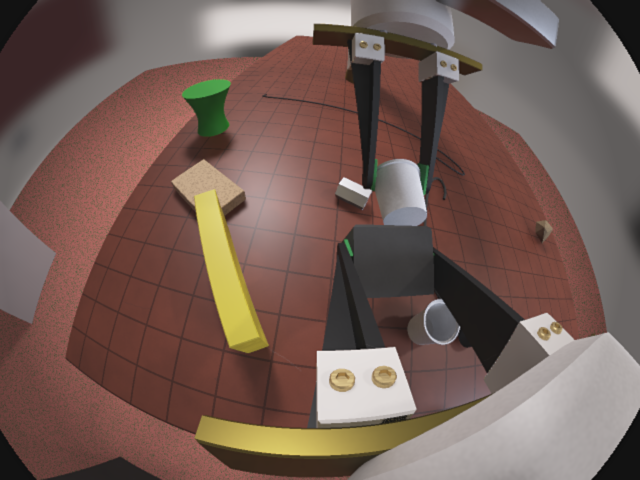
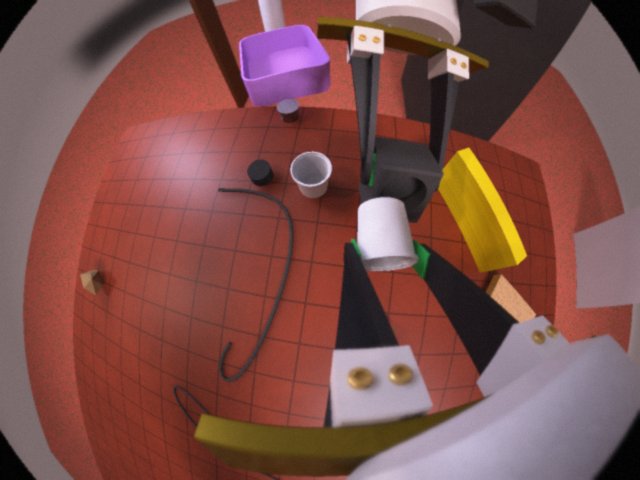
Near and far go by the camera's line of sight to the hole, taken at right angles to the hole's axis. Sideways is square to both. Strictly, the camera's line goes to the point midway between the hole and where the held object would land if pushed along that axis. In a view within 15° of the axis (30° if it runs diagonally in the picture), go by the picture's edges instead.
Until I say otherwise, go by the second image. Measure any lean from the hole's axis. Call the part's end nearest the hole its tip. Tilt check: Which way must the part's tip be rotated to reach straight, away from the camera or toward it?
The tip must be rotated 14.3° away from the camera.
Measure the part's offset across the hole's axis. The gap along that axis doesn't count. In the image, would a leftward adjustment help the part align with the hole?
No
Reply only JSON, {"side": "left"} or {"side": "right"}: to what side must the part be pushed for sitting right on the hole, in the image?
{"side": "right"}
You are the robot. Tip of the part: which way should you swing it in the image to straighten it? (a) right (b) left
b
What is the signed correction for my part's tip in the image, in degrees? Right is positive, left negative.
-7.1°
